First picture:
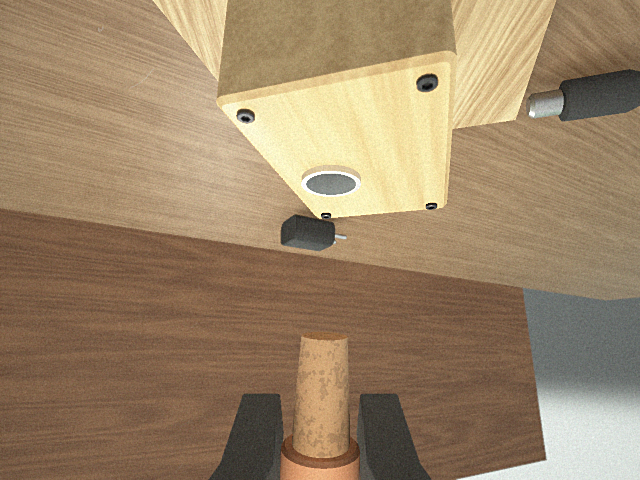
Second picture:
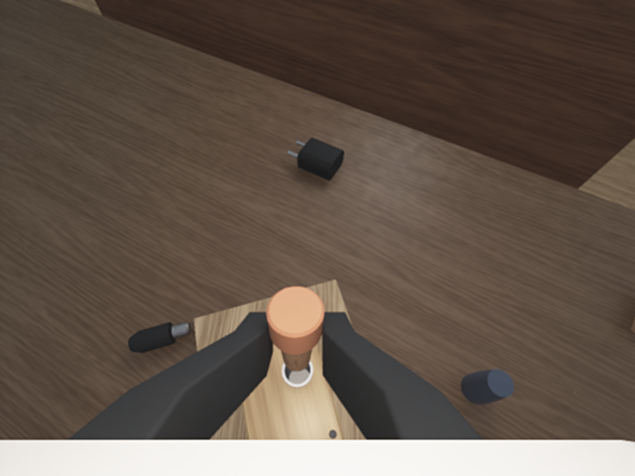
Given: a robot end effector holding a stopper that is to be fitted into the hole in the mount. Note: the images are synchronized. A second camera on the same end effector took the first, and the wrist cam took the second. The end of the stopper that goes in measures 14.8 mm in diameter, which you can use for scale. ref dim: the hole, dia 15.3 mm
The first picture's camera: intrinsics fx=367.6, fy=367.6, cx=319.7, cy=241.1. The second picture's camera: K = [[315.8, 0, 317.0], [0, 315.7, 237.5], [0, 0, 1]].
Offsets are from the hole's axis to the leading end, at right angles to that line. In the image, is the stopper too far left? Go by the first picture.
Yes
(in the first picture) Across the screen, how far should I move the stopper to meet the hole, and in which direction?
1 mm to the right
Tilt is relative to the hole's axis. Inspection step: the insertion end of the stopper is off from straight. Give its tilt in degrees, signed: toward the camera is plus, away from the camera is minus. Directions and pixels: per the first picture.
12°
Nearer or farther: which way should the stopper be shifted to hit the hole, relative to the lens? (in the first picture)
Farther
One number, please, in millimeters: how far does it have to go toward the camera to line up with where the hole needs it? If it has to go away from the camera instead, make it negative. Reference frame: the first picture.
-1 mm
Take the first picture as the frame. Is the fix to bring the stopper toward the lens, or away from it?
Away from the lens, 1 mm.
